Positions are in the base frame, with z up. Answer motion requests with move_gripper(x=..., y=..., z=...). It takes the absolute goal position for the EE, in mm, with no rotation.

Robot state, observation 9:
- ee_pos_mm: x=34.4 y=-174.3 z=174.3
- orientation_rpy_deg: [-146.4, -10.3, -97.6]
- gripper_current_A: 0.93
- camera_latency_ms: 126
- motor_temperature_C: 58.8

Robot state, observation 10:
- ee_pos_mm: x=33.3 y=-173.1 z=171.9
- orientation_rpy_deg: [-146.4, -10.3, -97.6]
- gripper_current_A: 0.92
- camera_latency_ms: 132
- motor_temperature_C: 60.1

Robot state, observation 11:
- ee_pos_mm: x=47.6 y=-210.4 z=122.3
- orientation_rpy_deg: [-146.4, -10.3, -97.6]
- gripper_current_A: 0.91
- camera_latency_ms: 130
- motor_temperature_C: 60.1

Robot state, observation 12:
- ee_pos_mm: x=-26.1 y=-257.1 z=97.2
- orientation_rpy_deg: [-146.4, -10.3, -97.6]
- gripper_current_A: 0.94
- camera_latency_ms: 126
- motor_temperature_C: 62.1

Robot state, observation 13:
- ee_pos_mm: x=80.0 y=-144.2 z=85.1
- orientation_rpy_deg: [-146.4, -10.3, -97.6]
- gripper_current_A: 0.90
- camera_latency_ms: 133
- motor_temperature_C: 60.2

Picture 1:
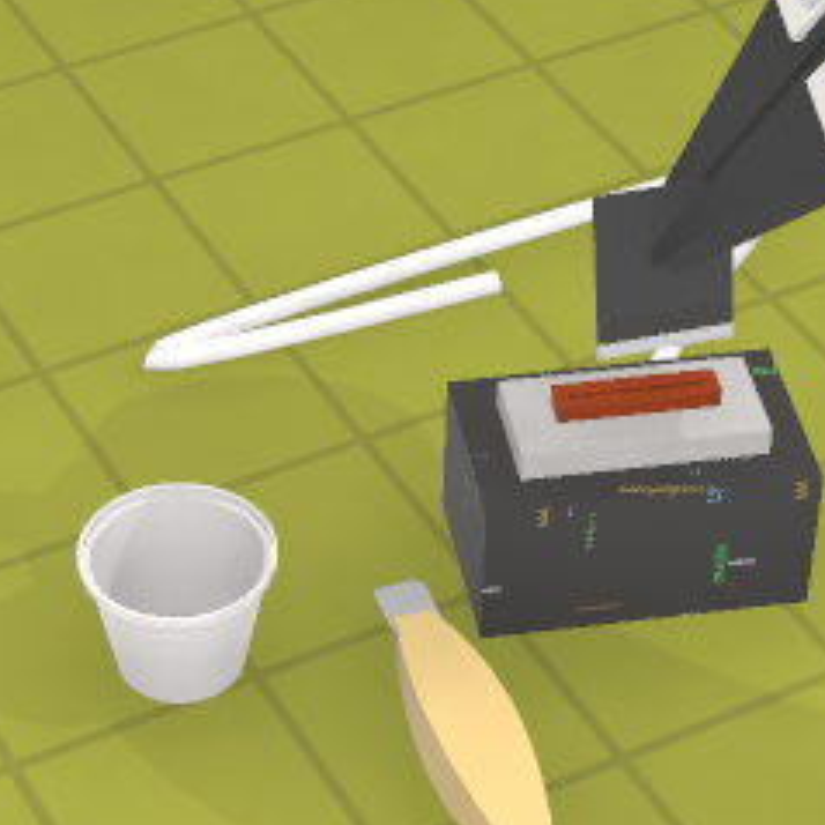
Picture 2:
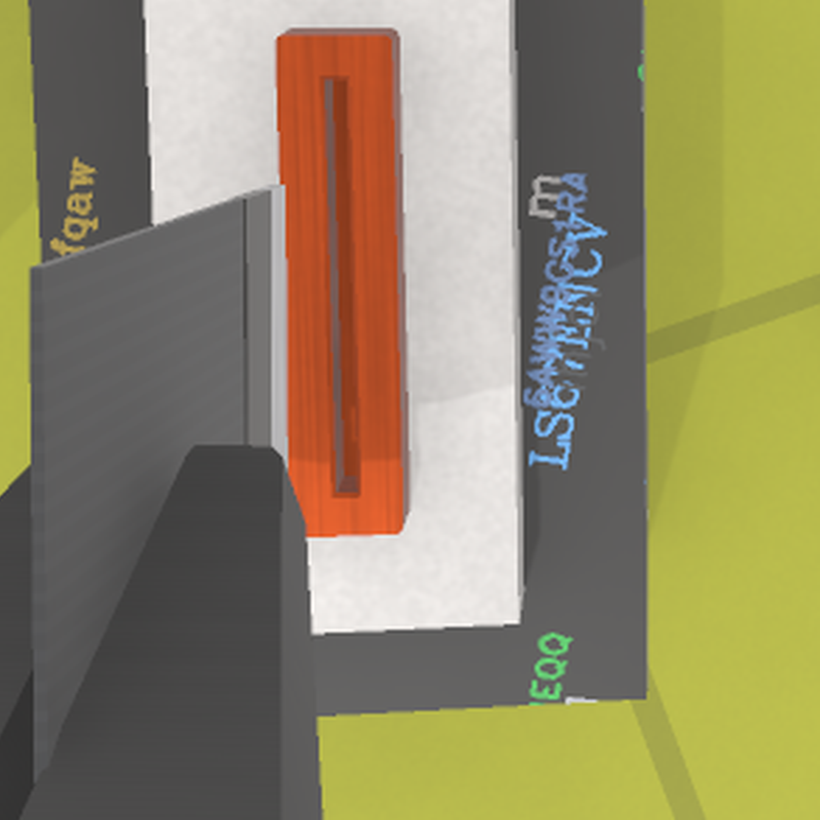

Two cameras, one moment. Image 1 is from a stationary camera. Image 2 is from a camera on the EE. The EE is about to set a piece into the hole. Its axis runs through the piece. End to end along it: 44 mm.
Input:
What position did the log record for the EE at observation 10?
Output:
x=33.3 y=-173.1 z=171.9
